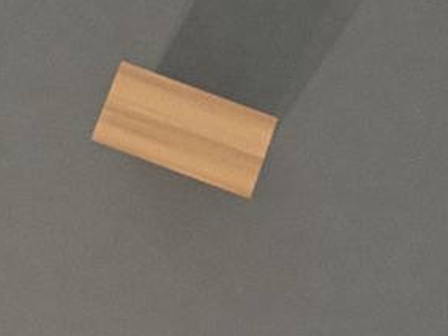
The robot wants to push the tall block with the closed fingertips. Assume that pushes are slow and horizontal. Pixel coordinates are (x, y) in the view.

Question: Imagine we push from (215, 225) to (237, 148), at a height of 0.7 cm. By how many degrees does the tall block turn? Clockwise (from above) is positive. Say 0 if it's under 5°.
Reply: -20
